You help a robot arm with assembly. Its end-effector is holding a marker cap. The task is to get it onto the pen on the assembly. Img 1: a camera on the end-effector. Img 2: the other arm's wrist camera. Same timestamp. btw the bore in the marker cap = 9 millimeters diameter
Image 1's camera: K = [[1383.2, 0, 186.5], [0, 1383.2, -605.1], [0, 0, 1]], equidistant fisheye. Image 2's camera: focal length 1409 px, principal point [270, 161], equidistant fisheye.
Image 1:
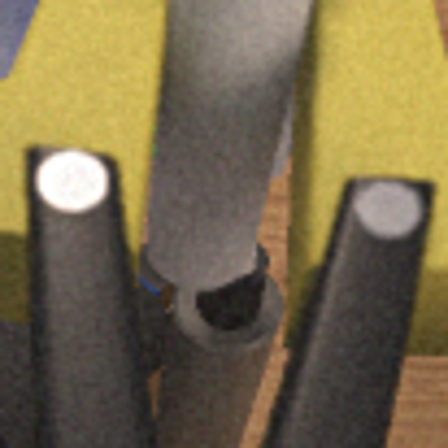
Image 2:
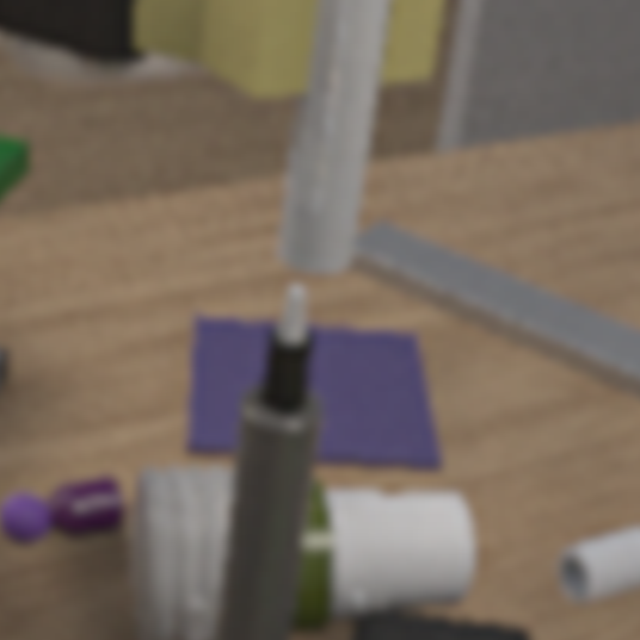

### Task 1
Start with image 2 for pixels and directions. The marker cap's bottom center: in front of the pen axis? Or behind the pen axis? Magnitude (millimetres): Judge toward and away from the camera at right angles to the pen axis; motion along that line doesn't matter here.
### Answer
Behind, 6 mm
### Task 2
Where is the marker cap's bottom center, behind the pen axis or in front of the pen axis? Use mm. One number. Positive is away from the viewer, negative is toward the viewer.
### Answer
6
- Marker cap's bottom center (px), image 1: [199, 244]
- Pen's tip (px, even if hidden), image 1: [245, 230]
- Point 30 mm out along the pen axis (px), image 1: [275, 90]
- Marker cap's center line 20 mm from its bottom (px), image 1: [214, 155]
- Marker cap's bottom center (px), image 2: [314, 257]
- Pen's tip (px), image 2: [297, 290]
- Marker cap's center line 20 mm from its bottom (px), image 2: [330, 140]
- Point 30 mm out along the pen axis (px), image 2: [320, 109]
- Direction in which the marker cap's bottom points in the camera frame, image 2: [-0.11, 0.90, 0.42]
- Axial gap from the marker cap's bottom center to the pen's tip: 3 mm
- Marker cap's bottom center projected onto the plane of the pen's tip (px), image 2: [312, 273]
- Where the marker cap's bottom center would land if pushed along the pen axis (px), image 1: [197, 255]
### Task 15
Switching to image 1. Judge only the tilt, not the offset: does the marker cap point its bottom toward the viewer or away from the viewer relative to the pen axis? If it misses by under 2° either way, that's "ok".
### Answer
ok
